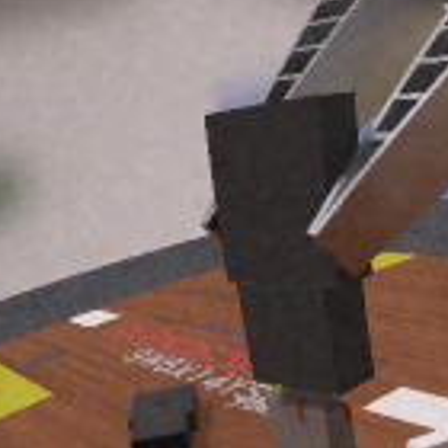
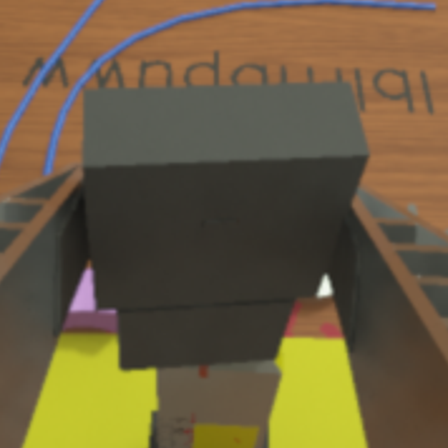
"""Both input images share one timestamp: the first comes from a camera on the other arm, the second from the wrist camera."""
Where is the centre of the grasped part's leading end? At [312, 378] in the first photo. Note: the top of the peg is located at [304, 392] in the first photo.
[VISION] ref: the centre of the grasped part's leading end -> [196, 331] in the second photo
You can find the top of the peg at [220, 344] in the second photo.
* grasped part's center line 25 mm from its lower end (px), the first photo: [296, 275]
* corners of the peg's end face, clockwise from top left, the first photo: [273, 386], [286, 381], [337, 397], [324, 403]
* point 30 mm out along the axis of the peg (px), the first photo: [286, 272]
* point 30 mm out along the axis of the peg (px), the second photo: [229, 269]
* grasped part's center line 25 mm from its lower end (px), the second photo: [205, 267]
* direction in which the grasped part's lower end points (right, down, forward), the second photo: [-0.09, 0.66, 0.74]
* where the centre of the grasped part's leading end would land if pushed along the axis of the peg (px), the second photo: [196, 341]
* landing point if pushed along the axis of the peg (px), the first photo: [315, 396]
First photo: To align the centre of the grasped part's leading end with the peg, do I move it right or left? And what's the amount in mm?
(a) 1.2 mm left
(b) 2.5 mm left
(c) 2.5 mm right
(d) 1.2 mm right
b
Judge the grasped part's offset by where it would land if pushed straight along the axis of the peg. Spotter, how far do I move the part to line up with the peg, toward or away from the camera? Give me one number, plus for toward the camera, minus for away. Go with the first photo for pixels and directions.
-4.0 mm
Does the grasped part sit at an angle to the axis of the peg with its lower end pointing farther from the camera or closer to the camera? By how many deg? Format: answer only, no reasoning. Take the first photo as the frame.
1 deg closer
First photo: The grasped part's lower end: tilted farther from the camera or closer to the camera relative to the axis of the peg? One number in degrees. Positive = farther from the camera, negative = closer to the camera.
-1
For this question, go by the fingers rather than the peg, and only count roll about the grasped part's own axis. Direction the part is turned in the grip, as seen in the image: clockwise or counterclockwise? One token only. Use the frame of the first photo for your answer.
counterclockwise
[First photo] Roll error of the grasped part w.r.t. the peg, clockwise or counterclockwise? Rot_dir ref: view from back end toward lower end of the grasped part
counterclockwise
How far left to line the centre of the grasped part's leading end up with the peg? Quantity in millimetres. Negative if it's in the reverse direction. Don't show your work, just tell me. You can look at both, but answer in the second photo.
-4.7
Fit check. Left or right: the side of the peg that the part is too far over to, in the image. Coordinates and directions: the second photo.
Left
